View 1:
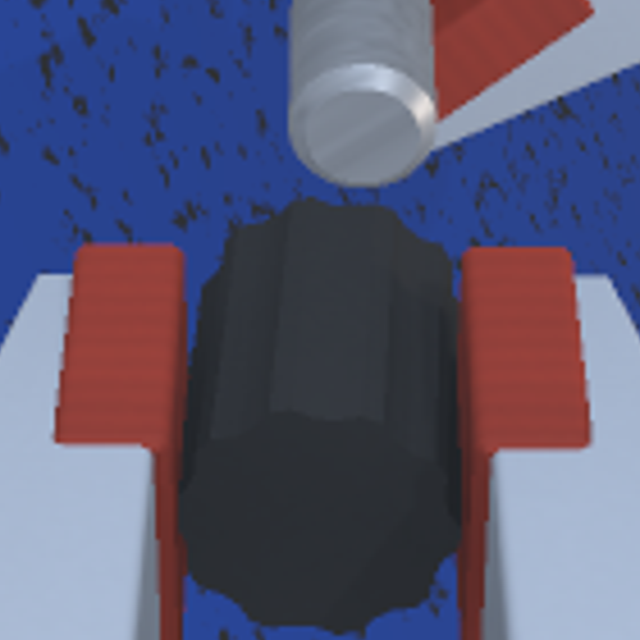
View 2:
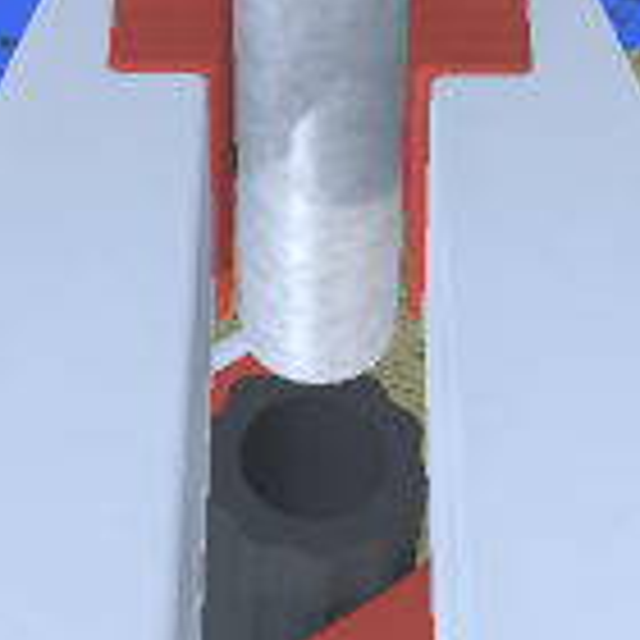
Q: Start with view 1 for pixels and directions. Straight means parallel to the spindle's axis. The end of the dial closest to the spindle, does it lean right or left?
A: It leans right.

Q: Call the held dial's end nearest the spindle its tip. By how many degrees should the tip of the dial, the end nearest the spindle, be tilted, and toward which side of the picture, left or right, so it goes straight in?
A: 2.6° to the left

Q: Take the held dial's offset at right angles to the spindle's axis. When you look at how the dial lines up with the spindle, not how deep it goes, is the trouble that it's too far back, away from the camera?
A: Yes

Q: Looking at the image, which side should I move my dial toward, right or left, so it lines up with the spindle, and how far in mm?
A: Right, 1.8 mm

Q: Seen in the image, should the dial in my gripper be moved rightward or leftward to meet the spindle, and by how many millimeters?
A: Rightward, 1.8 mm

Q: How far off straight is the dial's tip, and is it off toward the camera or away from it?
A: 2.2°, away from the camera
